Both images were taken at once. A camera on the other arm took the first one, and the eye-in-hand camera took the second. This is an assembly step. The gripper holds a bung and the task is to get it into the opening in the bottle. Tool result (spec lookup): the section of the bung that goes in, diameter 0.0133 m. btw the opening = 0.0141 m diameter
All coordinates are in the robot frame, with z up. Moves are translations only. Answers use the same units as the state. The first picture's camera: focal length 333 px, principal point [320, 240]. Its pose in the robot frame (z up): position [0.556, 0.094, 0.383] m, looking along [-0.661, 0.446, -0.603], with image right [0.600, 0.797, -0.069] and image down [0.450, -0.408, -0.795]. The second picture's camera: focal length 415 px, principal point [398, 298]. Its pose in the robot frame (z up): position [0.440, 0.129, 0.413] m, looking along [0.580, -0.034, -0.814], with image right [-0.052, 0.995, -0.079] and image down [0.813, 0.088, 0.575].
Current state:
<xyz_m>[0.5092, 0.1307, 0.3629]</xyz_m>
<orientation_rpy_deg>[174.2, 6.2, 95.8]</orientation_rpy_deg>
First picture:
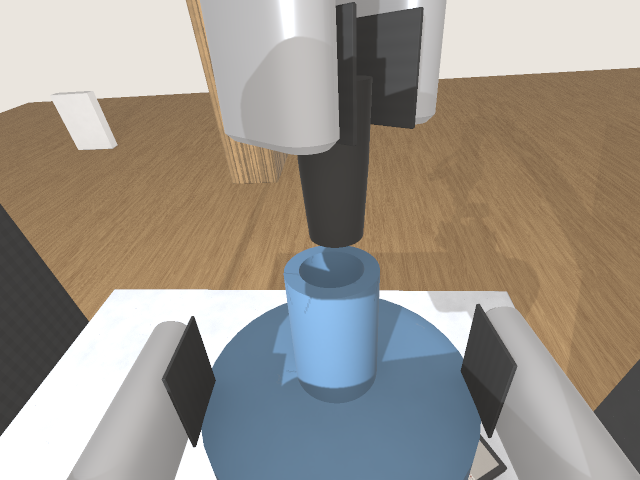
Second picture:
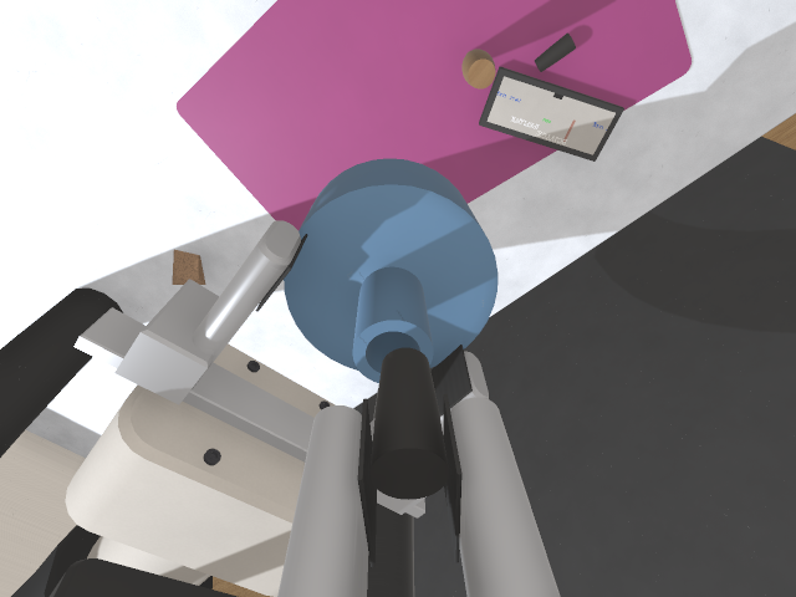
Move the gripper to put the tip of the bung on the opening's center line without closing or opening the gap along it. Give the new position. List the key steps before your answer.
Now at [0.5092, 0.1307, 0.3629]
Move by [0.0015, -0.0028, 0.0004]
x: 0.5092 + 0.0015 = 0.5107
y: 0.1307 - 0.0028 = 0.1279
z: 0.3629 + 0.0004 = 0.3633
Final answer: [0.5107, 0.1279, 0.3633]

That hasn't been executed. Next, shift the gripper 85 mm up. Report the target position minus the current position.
[0.0000, 0.0000, 0.0850]
